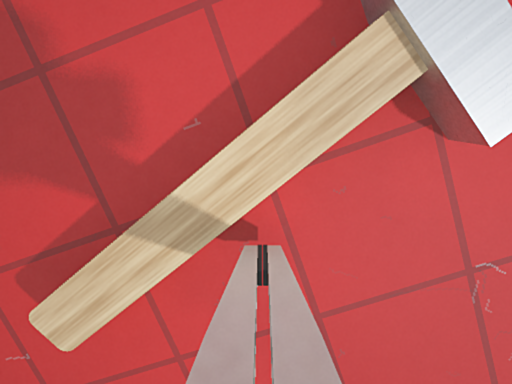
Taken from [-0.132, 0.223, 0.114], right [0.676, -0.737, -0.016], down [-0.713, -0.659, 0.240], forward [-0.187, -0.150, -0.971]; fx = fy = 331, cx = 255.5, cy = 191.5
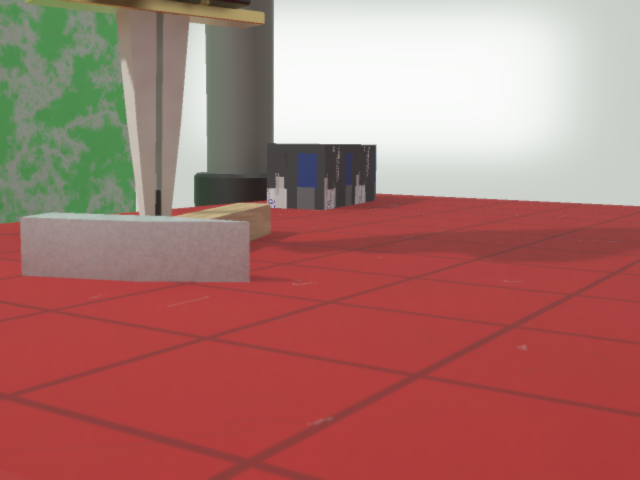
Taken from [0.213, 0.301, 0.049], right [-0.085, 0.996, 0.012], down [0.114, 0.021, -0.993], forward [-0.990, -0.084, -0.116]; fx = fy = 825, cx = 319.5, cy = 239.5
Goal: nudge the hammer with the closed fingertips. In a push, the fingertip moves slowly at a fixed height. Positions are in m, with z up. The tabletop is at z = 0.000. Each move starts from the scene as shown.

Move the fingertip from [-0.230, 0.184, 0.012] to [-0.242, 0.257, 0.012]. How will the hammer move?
It slides, and turns clockwise by about 10° (seen from above).

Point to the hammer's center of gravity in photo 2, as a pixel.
[130, 244]

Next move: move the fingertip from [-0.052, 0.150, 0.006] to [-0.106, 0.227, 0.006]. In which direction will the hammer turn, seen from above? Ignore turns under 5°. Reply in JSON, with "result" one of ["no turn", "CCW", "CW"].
{"result": "CW"}

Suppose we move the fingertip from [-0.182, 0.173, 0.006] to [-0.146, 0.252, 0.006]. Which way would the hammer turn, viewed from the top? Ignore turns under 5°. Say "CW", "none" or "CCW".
CW

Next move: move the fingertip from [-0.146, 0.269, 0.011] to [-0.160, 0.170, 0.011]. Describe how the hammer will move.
It slides, and turns counterclockwise by about 40° (seen from above).

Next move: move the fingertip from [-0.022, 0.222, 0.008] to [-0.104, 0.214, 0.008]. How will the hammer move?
It slides, and turns counterclockwise by about 45° (seen from above).

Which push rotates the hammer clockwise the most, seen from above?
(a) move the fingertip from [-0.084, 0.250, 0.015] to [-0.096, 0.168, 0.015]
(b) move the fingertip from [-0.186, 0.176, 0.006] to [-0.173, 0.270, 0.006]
(b)

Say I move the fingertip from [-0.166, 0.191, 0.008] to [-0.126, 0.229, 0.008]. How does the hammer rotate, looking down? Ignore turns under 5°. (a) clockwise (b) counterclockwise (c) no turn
a

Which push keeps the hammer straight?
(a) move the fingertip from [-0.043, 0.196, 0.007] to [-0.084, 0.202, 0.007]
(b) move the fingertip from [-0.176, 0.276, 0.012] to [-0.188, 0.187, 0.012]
(a)

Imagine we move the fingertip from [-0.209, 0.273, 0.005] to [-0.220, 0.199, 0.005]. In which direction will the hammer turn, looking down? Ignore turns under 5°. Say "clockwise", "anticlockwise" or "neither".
anticlockwise

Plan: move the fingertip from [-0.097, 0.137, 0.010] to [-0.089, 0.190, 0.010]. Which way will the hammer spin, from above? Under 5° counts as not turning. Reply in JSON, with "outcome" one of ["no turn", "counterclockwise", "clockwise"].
{"outcome": "no turn"}

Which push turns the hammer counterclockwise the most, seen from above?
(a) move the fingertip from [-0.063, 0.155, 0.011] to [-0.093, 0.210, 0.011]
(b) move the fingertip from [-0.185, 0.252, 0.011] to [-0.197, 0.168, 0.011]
(b)
